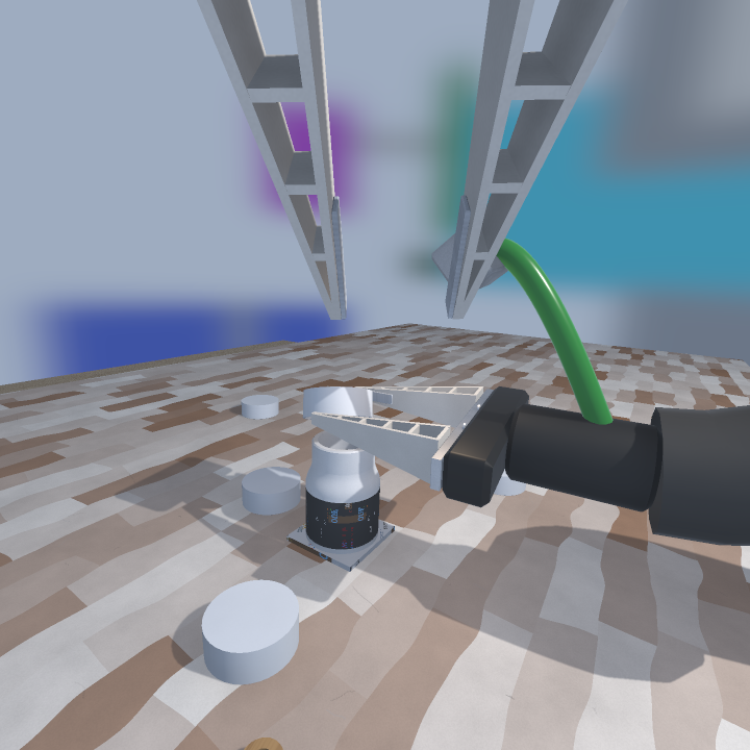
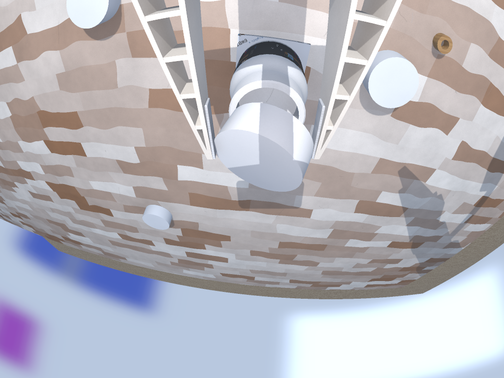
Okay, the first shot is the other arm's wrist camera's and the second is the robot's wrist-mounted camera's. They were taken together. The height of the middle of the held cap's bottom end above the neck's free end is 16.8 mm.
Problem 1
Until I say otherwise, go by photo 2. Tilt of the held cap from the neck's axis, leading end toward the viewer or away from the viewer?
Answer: Toward
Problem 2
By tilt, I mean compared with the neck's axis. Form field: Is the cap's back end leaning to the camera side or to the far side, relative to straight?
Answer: The back end leans 14° to the far side.
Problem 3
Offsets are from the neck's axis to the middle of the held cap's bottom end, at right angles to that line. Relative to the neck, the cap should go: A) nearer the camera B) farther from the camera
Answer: A
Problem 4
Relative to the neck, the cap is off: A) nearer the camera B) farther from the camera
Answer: B
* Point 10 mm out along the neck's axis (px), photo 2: [266, 124]
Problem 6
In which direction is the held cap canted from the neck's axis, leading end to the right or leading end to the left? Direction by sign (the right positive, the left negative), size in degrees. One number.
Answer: 20
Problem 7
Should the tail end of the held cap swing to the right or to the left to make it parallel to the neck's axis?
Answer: Right
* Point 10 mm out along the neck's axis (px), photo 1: [344, 426]
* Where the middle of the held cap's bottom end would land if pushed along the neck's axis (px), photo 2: [271, 121]
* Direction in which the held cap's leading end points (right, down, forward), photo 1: [0.00, 0.98, -0.17]
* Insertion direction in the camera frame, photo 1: [-0.04, 0.97, 0.24]
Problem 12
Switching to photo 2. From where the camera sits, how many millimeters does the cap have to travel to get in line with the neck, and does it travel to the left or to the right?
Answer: 2.9 mm, to the left
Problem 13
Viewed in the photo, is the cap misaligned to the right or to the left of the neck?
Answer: Right
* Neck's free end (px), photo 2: [267, 115]
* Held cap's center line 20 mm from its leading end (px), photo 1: [338, 392]
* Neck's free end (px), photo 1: [344, 439]
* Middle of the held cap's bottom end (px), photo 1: [337, 418]
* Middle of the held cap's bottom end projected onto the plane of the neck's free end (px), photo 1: [337, 439]
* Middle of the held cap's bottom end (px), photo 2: [270, 137]
